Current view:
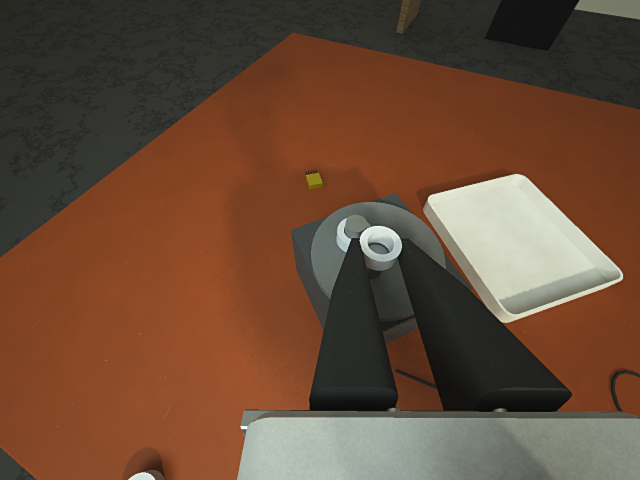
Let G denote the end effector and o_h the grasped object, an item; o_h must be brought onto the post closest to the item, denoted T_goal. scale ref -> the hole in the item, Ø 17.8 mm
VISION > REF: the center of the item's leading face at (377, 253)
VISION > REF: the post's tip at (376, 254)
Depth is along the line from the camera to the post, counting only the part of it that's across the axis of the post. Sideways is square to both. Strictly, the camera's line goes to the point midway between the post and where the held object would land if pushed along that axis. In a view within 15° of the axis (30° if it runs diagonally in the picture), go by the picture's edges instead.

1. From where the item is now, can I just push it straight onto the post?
Yes. It's lined up and straight, so slide it straight on.
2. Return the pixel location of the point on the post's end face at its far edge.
(379, 245)
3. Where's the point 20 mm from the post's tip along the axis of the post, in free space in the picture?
(381, 238)
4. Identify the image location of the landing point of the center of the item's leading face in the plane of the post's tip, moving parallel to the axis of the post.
(376, 254)
